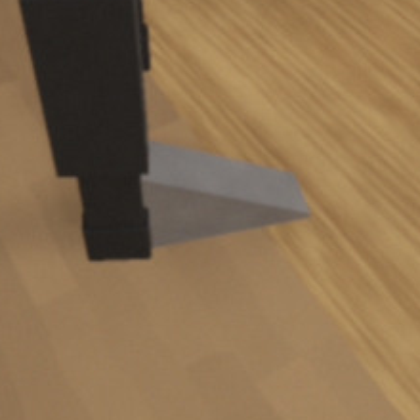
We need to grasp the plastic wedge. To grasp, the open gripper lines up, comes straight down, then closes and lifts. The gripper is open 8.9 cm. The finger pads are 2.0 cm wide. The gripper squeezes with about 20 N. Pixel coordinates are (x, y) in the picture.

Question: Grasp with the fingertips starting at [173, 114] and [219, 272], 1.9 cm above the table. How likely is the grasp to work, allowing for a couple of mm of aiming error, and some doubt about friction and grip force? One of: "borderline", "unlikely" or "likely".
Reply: likely
